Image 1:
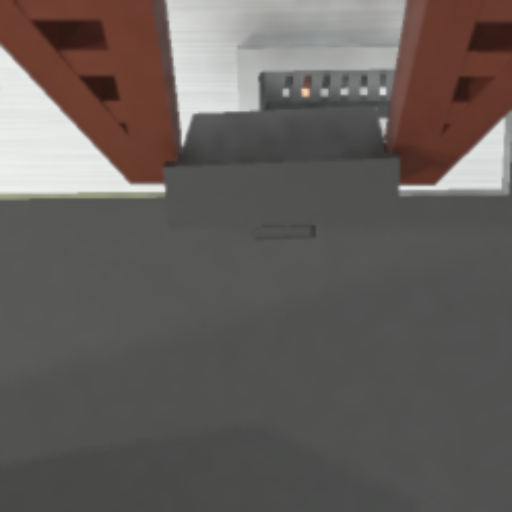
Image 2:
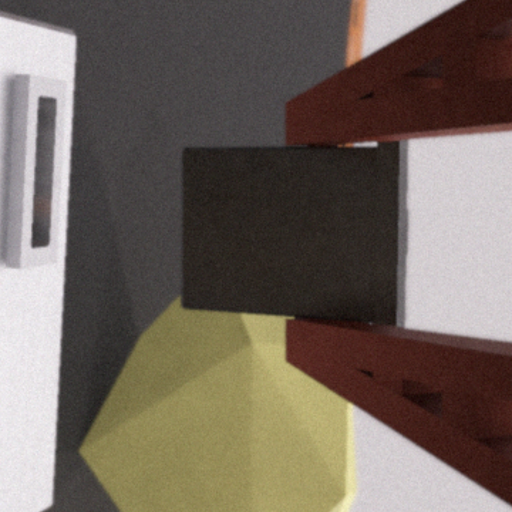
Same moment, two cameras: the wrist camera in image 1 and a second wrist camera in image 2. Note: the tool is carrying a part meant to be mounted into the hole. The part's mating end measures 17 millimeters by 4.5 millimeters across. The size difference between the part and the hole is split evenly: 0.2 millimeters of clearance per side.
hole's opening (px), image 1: [343, 94]
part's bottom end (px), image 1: [285, 134]
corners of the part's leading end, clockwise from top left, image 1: [191, 112], [377, 105], [378, 155], [194, 162]
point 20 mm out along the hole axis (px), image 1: [338, 139]
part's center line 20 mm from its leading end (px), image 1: [282, 189]
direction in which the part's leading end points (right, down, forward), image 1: [0.01, -0.48, 0.88]
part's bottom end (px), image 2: [187, 227]
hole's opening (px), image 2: [44, 172]
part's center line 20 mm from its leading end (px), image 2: [386, 233]
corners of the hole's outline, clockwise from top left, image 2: [38, 95], [57, 97], [49, 246], [30, 249]
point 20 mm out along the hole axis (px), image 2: [213, 182]
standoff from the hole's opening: 17.4 mm
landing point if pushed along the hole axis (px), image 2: [41, 215]
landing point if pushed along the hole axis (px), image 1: [295, 95]
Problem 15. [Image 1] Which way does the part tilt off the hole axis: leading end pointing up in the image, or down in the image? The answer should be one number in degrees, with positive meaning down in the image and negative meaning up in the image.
0
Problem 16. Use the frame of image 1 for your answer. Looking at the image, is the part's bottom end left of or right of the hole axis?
left
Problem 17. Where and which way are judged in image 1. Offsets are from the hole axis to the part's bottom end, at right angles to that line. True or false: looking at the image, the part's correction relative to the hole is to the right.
True
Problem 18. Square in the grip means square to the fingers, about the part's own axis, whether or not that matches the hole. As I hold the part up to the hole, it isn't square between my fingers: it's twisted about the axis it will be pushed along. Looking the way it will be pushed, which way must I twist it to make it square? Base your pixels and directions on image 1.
Clockwise
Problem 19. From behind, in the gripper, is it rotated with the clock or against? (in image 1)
against
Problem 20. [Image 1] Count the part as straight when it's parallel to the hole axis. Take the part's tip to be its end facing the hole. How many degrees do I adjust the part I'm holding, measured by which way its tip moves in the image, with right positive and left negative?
3°
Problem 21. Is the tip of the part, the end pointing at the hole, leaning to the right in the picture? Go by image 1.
No
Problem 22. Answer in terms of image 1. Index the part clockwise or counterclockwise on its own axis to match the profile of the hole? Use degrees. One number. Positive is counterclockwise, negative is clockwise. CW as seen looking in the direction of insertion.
-1
